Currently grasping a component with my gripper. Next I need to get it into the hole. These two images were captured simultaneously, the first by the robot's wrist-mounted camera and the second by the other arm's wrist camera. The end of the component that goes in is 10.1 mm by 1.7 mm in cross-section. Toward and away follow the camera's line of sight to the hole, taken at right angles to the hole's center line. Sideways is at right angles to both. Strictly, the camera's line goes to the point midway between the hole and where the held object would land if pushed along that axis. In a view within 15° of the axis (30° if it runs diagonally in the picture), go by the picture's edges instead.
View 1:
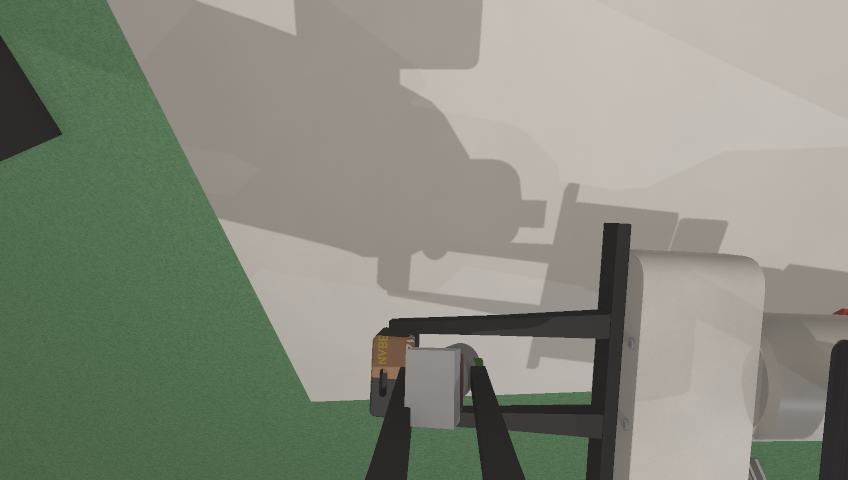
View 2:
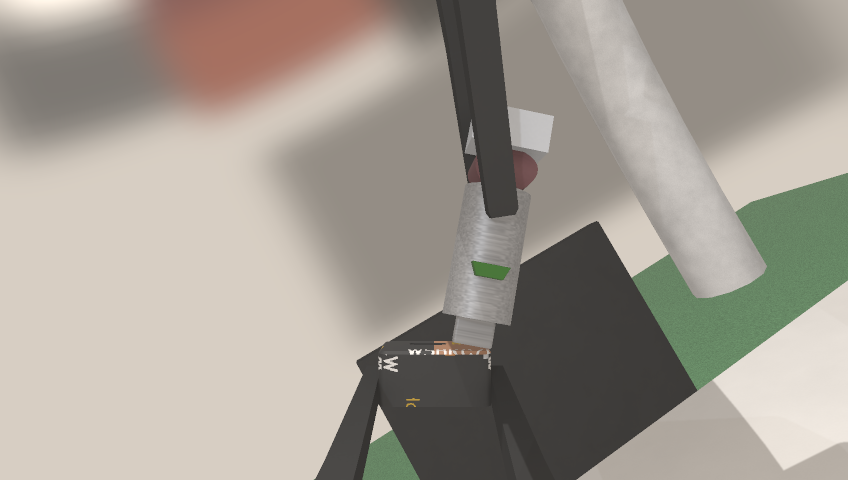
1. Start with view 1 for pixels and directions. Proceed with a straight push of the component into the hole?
No. Tilt the component's back end 10 deg right and 8 deg away from the camera, pivoting on its tip. Turn it 4 deg clockwise, as seen from its back end. Move the component 26.5 mm left and 20.6 mm away from the camera. Then slide it straight in.
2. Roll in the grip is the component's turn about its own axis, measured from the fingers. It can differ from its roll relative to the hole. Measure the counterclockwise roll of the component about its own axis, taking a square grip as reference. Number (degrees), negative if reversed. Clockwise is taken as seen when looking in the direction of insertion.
-2
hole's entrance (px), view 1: (383, 382)
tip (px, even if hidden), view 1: (463, 365)
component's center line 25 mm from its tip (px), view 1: (452, 372)
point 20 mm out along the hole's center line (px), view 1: (371, 401)
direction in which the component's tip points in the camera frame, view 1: [0.20, 0.14, 0.97]
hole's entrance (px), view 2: (428, 343)
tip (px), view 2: (471, 345)
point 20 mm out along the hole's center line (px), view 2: (428, 279)
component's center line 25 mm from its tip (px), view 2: (488, 247)
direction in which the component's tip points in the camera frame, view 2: [-0.18, 0.97, -0.13]
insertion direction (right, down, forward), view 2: [0.00, 1.00, -0.01]
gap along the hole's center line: 5.5 mm
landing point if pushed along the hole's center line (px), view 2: (471, 367)
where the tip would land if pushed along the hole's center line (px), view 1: (463, 361)
